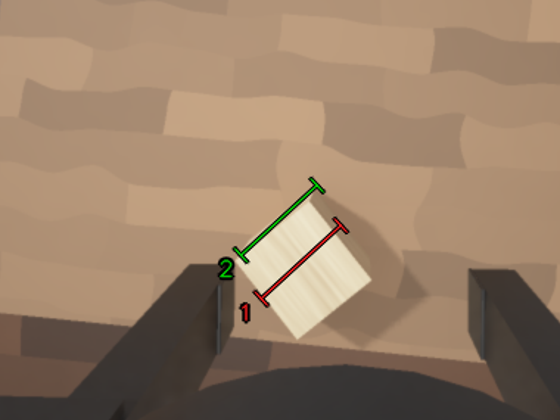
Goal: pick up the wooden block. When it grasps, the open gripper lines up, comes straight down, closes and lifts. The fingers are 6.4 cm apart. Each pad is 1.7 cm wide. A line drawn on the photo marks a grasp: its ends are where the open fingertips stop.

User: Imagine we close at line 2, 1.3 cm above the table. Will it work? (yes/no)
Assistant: yes
